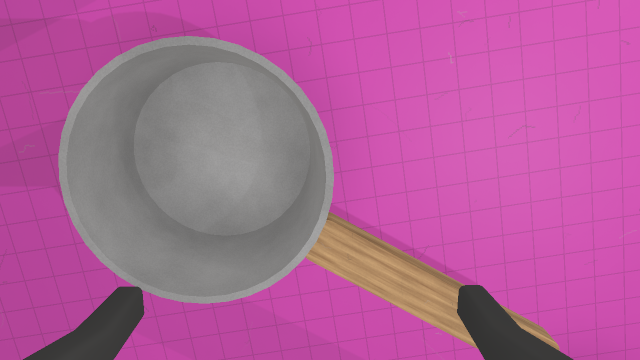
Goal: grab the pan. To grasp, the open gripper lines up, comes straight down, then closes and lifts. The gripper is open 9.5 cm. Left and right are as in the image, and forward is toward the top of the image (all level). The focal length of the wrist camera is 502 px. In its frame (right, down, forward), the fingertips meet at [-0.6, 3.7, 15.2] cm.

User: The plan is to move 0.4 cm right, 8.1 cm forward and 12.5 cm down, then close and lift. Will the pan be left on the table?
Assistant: Yes

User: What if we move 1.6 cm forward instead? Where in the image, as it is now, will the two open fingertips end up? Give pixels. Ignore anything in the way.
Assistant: [138, 251] and [461, 250]

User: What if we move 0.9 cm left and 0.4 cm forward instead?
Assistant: [110, 289] and [427, 288]

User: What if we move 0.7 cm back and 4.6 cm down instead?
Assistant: [183, 265] and [423, 264]

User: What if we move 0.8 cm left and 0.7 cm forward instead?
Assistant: [113, 279] and [432, 278]
